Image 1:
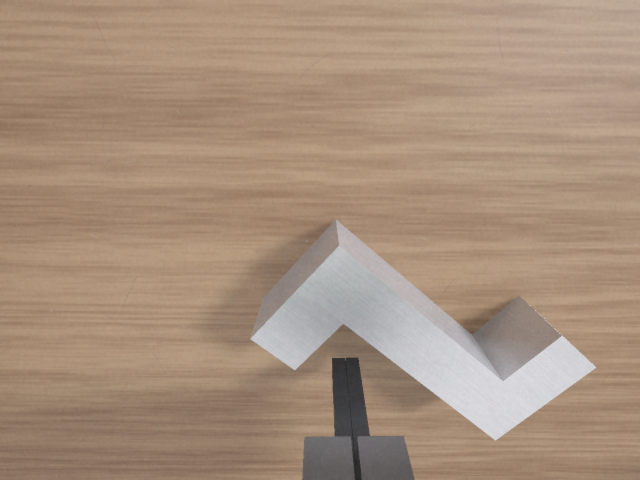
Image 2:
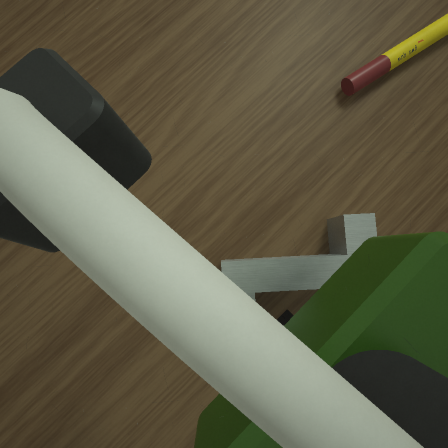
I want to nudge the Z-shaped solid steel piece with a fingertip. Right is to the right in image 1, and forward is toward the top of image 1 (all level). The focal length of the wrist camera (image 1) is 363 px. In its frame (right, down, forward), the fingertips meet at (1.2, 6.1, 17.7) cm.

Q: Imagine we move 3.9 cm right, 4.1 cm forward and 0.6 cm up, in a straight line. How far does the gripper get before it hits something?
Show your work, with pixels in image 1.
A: Path of the gripper's tip: (344, 365) to (438, 297)
Height above the table: 1.5 cm to 2.0 cm
After 1.8 cm, a finger hits the Z-shaped solid steel piece at (392, 360).
Answer: About 1.8 cm

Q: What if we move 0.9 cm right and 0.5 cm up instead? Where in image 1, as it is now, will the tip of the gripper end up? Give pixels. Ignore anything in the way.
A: (364, 373)
